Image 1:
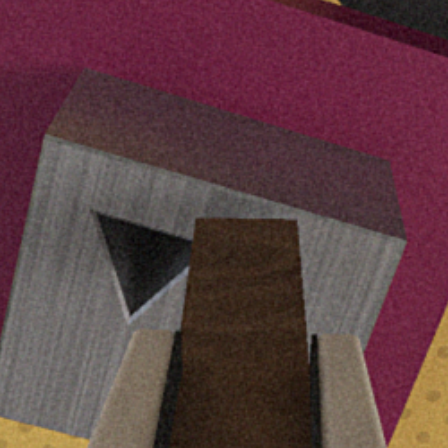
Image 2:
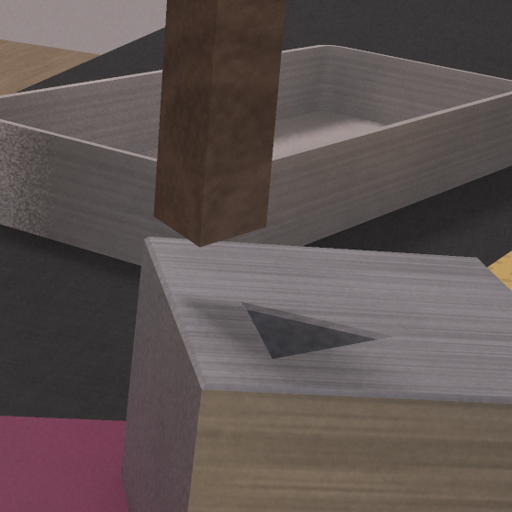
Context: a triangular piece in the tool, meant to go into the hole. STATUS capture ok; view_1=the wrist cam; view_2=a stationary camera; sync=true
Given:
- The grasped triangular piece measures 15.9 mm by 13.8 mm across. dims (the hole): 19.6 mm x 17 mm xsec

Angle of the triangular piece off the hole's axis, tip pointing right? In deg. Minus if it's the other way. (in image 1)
-1

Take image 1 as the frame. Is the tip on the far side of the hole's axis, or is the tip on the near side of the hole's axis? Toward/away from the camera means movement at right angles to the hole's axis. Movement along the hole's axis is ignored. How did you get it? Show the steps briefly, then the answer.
Image 1: tip at [246, 245], hole at [145, 261]
Image 2: tip at [206, 229], hole at [301, 331]
Let g be the gap along the axis, d the offset away from image 1's camera, and s the offset to the right in image 1
s ≈ 15.6 mm
In image 1 it looks -6.7 mm out along the axis: 0.42 g + 0.9 d - 0.08 s = -6.7
In image 2 it looks 12.0 mm out along the axis: 0.95 g + 0.11 d + 0.3 s = 12.0
Solving: g = 8.9 mm, d = -10.2 mm
=> Near side

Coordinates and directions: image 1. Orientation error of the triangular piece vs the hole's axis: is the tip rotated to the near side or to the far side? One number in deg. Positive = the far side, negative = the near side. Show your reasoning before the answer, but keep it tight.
Tip at [246, 245]
50 mm back along its center line: [242, 400]
If it were straight, that would be at [232, 410]
The difference has a component of 12.0 px to the near side
At about 7.13 px/mm, that's 12.0 / 7.13 = 1.7 mm
Its tail end leans asin(1.7 / 50) = 2° that way, so its tip points to the far side
=> +2

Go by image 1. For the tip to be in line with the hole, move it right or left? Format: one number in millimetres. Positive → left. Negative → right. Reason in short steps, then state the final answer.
Tip at [246, 245], hole at [145, 261]
Gap along the axis ≈ 8.9 mm
Pushed straight in, it lands at [248, 224]
Its miss has a component of 94.4 px right
Scale that way ≈ 6.04 px/mm
Offset = 94.4 / 6.04 = 15.6 mm
=> +15.6

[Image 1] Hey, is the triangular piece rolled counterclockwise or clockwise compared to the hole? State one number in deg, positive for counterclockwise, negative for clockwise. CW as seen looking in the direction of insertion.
+16

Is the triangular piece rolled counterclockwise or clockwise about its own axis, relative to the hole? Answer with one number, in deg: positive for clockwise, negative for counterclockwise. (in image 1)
-16
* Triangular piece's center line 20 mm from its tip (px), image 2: [217, 84]
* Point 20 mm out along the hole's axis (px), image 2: [322, 184]
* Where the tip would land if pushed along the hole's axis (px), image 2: [199, 291]
